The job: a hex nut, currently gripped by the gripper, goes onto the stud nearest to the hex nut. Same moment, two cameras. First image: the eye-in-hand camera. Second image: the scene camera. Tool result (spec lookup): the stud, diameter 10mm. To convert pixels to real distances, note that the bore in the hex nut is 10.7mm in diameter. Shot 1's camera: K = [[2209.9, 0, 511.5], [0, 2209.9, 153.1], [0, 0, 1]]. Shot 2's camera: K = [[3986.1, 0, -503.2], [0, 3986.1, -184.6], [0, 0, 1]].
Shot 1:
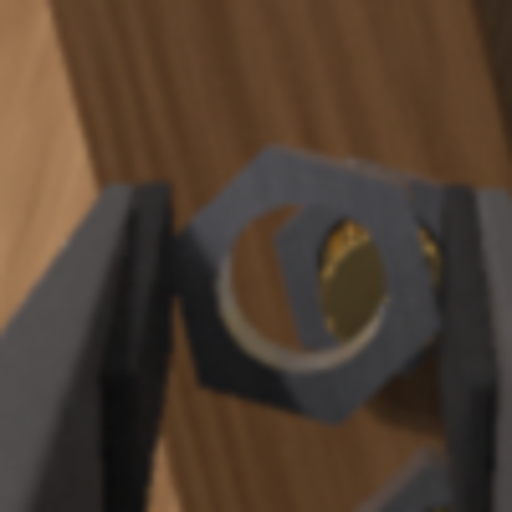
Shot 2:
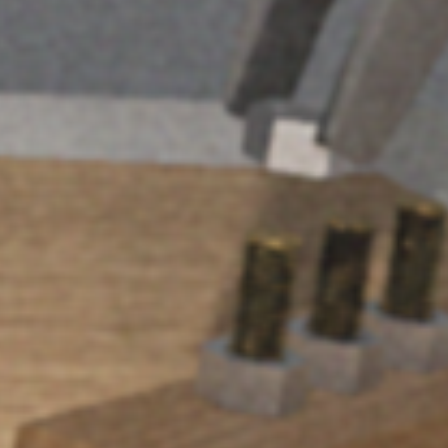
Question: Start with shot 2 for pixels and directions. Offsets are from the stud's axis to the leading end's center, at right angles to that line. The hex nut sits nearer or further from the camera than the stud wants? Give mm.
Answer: Nearer, 6.1 mm.

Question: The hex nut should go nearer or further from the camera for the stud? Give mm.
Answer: Further, 6.1 mm.

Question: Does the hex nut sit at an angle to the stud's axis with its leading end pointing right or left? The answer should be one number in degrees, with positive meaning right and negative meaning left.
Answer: -2

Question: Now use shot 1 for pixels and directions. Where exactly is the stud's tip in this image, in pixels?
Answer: [386, 297]

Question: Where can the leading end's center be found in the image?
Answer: [309, 274]

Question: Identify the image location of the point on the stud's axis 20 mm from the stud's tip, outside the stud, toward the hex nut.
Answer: [393, 331]

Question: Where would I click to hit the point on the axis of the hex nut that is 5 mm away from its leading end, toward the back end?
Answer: [305, 281]

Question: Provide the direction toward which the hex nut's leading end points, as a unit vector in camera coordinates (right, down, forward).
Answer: [-0.04, -0.05, 1.00]

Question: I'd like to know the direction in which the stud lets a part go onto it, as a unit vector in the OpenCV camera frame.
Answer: [-0.08, -0.05, 1.00]

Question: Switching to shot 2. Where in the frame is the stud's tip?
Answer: [273, 235]

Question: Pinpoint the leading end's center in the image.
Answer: [296, 162]

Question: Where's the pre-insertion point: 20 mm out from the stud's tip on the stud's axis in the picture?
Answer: [290, 119]

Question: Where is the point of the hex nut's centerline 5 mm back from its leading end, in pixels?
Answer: [301, 133]

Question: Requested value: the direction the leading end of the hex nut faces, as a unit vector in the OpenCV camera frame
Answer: [-0.14, 0.97, 0.18]

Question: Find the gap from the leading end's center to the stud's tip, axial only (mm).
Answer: 14.1 mm

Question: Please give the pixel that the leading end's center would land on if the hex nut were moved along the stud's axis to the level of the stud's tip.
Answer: [283, 245]

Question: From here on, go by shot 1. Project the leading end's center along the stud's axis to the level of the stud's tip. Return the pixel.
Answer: [311, 254]
